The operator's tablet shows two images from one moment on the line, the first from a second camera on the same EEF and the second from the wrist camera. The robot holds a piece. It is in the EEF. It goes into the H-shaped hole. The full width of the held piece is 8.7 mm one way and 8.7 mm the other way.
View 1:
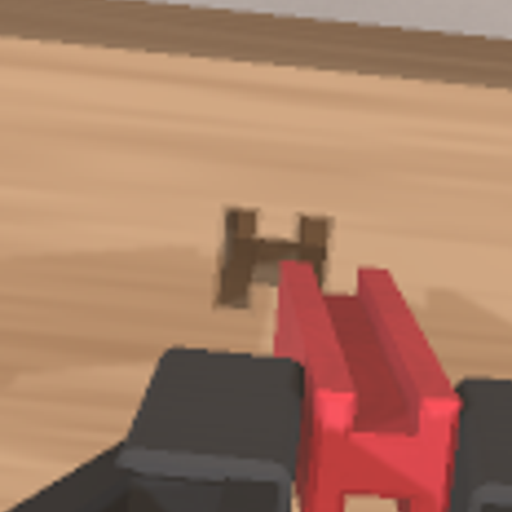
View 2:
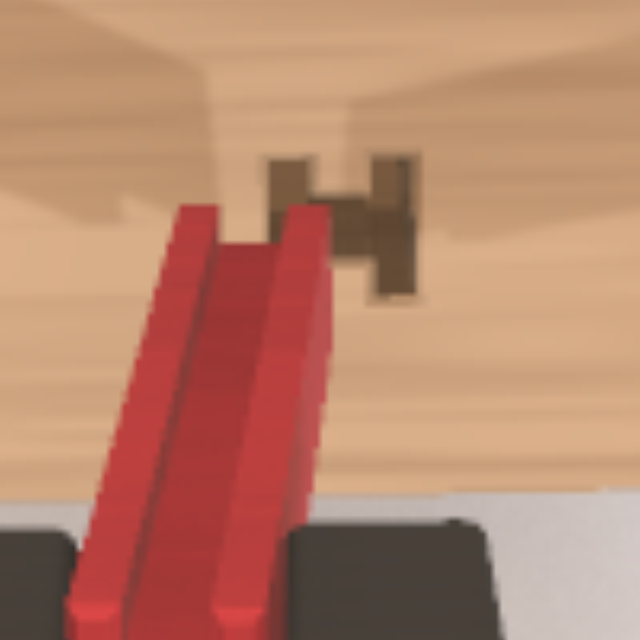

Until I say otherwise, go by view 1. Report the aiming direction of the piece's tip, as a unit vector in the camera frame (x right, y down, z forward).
[-0.09, -0.19, 0.98]
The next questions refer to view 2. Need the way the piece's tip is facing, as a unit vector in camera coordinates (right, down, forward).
[0.11, -0.34, 0.93]
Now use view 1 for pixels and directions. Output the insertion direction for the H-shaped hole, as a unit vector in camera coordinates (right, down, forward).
[0.01, -0.32, 0.95]
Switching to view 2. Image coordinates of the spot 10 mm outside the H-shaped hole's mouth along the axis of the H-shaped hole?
(347, 274)
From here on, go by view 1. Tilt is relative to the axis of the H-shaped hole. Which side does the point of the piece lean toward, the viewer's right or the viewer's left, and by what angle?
The viewer's left, 5°
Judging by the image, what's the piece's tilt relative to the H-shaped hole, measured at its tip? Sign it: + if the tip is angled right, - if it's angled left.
-5°
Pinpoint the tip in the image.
(329, 315)
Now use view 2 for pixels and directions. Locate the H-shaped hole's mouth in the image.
(342, 229)
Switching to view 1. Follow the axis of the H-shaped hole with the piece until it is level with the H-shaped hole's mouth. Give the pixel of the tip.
(333, 276)
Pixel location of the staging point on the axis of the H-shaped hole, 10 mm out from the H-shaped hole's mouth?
(266, 301)
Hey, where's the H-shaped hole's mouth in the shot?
(273, 265)
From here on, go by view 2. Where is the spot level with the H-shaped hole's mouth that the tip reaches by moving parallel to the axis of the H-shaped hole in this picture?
(256, 224)
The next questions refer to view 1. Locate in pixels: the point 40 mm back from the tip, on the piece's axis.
(373, 443)
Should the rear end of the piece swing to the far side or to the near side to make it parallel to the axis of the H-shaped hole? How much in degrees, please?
Far side, 8°
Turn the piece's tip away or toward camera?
toward
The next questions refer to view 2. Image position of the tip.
(257, 271)
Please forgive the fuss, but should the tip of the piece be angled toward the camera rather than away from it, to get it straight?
No
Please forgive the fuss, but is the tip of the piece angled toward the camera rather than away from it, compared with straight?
Yes
